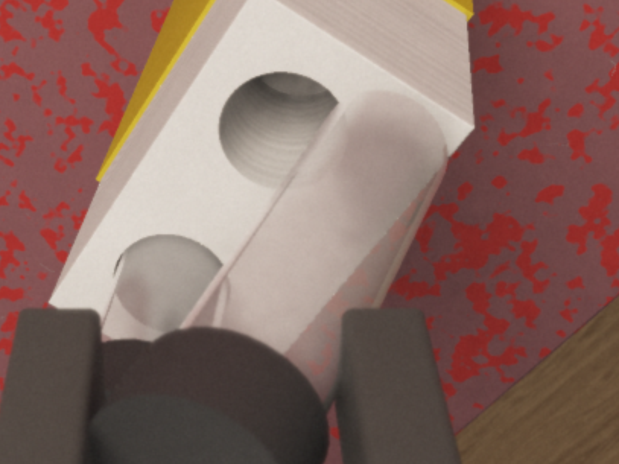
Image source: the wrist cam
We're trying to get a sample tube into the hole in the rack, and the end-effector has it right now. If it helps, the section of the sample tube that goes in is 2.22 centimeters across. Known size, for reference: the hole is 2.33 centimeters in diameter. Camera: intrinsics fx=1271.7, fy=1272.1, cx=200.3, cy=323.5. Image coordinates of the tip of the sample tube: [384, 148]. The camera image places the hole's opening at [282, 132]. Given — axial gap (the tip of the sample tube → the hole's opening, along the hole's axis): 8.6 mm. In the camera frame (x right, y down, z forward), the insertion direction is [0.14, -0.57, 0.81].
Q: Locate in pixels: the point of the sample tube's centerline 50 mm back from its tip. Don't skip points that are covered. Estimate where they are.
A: [294, 301]
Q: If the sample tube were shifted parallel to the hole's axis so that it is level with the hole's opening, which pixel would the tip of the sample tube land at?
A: [385, 126]
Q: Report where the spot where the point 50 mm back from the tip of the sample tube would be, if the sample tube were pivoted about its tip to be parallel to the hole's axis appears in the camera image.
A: [375, 313]
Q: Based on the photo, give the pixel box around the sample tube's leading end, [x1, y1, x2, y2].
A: [328, 94, 442, 200]
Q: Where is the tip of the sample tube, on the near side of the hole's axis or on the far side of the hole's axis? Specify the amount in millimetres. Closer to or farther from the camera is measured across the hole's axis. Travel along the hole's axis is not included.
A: Near side, 3.5 mm
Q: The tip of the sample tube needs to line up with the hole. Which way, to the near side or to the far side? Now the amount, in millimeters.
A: Far side, 3.5 mm
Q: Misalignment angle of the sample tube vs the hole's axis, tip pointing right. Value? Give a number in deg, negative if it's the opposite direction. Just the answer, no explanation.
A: 13
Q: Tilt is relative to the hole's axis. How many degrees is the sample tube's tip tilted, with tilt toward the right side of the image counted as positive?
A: 13°
